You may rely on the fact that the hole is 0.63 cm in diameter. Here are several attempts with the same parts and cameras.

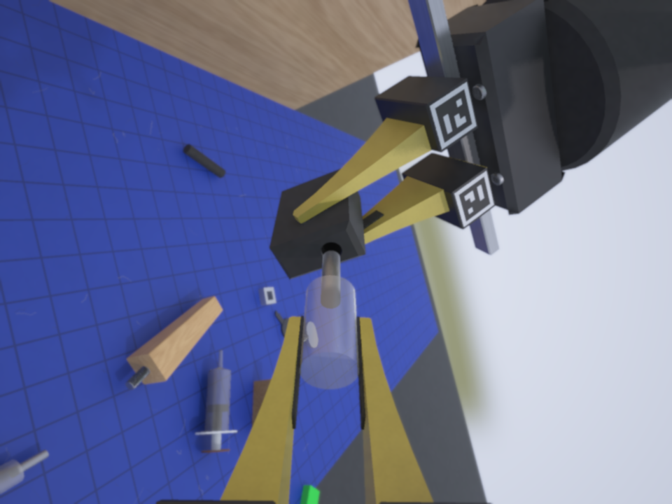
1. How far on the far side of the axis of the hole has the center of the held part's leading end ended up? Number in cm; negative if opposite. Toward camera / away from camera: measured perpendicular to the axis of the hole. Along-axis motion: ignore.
0.00

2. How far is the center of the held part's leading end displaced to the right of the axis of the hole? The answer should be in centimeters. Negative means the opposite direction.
0.00

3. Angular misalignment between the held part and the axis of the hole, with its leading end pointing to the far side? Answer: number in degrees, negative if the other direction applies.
0

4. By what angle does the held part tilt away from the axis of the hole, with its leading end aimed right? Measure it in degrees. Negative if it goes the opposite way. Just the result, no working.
0
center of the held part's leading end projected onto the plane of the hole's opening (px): (331, 250)
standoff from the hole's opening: 0.34 cm

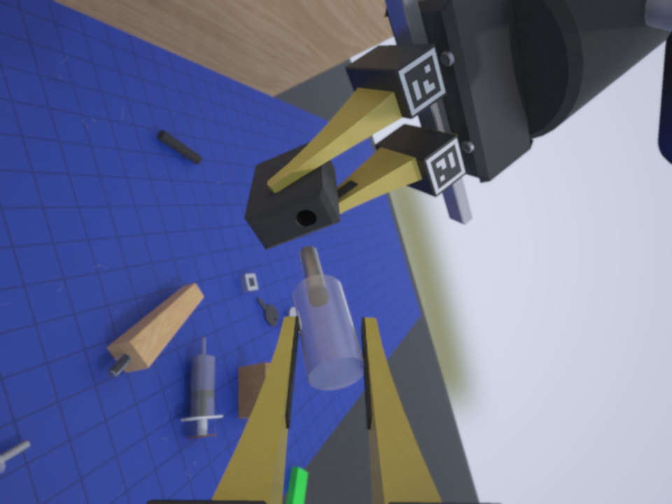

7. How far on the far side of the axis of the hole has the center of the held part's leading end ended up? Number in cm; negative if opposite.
0.45

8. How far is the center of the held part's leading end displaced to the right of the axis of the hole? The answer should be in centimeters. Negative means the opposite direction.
0.06

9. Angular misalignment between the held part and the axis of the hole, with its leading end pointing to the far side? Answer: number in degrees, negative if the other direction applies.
-4

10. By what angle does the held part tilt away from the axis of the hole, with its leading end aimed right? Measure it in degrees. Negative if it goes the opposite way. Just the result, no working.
-9
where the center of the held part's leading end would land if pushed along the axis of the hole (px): (307, 230)
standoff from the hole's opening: 1.16 cm
